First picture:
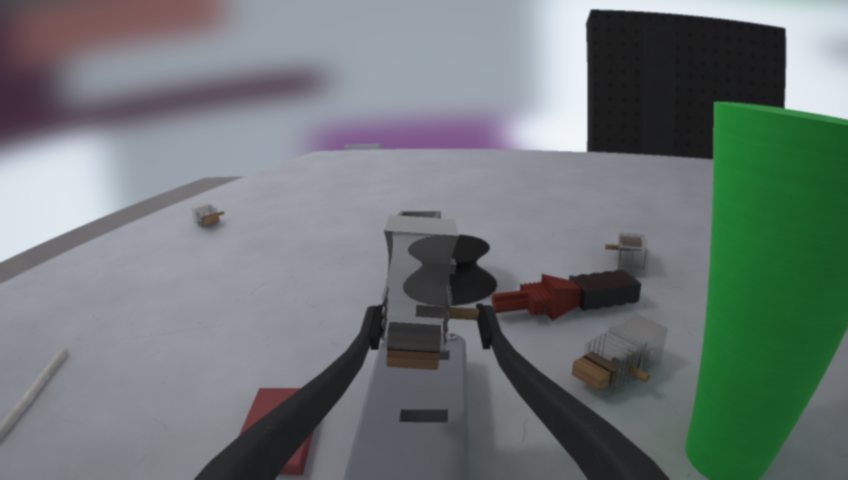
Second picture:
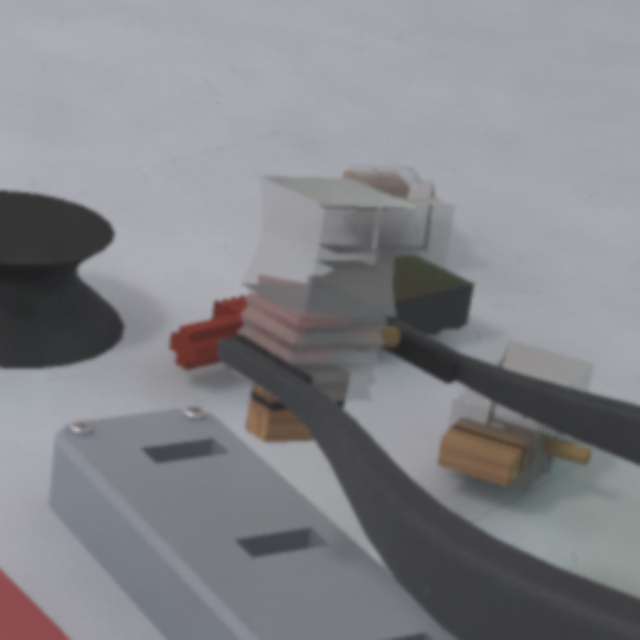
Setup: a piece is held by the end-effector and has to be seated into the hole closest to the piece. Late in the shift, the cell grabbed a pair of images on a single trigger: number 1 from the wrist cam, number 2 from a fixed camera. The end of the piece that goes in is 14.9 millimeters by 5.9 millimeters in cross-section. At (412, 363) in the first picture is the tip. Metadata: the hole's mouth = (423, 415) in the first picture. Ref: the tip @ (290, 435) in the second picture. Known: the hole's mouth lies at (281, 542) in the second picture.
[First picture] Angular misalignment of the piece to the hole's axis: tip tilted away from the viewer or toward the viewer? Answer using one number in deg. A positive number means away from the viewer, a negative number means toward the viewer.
-4
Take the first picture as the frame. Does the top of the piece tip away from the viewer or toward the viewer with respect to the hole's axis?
Away
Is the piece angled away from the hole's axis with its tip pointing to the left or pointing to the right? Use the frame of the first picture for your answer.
Left
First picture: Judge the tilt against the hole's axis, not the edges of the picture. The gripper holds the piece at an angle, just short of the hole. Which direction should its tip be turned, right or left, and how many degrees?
Right, 7 degrees
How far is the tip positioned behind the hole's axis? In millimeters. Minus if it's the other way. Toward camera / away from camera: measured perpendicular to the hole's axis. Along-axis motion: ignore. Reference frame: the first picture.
-1
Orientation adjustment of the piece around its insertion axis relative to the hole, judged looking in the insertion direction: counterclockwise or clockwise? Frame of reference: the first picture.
clockwise
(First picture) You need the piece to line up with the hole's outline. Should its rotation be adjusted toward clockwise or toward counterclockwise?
It should be adjusted toward clockwise.
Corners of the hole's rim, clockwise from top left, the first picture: (400, 409), (448, 409), (447, 422), (398, 422)
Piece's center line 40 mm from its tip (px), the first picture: (421, 231)
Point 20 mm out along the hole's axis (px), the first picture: (420, 365)
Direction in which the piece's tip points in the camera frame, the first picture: [-0.07, 0.96, 0.27]
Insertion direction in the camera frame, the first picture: [0.05, 0.94, 0.35]
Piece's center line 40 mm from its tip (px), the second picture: (335, 203)
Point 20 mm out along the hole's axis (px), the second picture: (296, 438)
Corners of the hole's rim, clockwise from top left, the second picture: (233, 539), (310, 527), (330, 545), (252, 557)
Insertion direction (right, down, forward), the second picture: [-0.07, 0.91, 0.41]
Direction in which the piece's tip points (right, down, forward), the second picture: [-0.14, 0.95, 0.29]
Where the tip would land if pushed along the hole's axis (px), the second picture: (274, 548)
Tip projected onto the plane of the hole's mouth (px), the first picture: (416, 418)
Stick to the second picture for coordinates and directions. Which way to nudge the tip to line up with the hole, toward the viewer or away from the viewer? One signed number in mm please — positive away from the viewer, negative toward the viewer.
2
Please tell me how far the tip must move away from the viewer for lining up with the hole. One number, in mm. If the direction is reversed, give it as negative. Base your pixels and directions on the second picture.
2
